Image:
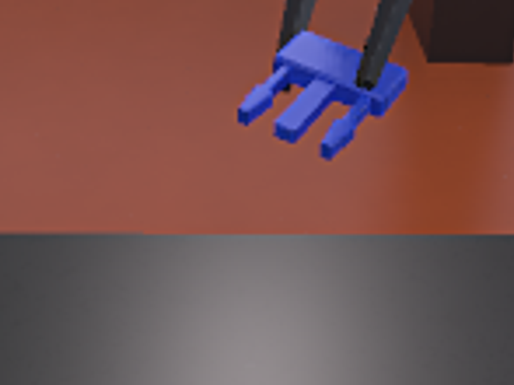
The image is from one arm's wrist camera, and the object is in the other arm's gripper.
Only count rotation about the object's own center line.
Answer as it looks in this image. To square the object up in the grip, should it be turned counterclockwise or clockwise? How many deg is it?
counterclockwise, 29 degrees
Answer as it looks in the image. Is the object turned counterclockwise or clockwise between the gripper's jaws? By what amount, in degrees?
clockwise, 29 degrees
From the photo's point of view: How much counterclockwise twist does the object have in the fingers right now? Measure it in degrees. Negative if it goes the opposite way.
-29
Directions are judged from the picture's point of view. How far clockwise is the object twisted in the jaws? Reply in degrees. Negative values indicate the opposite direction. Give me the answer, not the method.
+29
